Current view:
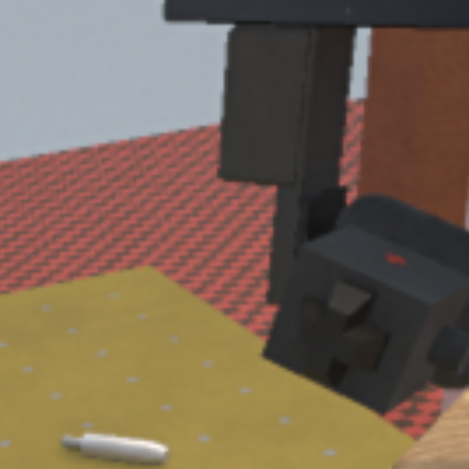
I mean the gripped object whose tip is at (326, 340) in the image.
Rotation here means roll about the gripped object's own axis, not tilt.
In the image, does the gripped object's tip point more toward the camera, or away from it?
toward
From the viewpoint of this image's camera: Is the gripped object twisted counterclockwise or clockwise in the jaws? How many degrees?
clockwise, 16 deg
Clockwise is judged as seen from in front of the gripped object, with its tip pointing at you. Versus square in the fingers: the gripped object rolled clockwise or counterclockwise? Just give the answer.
clockwise
